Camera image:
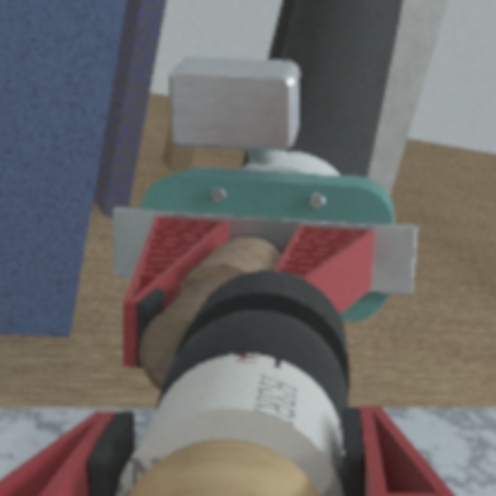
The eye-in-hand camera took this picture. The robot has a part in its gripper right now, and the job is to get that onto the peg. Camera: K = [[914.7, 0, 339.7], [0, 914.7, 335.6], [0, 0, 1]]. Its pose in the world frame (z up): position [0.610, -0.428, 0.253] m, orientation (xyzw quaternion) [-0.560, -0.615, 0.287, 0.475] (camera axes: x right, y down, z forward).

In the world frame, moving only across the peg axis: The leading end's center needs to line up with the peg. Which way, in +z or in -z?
-z
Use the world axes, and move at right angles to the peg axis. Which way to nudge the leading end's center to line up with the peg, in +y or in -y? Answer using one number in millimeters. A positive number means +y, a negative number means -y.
-16
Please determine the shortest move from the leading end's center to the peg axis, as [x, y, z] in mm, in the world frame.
[-1.5, -16.4, -8.6]
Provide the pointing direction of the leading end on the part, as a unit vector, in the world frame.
[-0.98, 0.10, -0.16]
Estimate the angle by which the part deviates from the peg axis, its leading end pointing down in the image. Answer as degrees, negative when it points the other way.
0
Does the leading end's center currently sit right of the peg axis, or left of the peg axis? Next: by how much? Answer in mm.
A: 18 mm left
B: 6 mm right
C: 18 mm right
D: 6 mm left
C
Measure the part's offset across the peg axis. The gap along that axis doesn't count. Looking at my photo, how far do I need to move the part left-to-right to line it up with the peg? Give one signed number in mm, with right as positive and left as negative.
-18 mm
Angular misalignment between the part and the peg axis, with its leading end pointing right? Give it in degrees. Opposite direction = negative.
-4
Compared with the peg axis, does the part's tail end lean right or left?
Right
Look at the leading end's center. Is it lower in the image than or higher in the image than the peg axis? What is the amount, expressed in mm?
Higher, 4 mm
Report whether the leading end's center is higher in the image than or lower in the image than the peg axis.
Higher
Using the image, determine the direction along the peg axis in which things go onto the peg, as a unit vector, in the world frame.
[-0.98, 0.17, -0.15]
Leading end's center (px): (268, 347)
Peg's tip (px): (184, 357)
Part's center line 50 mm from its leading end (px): (248, 436)
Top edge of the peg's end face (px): (183, 320)
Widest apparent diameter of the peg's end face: 77 px
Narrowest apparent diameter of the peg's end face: 72 px
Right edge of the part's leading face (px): (347, 346)
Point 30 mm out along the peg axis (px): (149, 403)
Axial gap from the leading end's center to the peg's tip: 6 mm
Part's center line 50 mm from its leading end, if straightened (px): (227, 434)
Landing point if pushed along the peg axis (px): (272, 340)
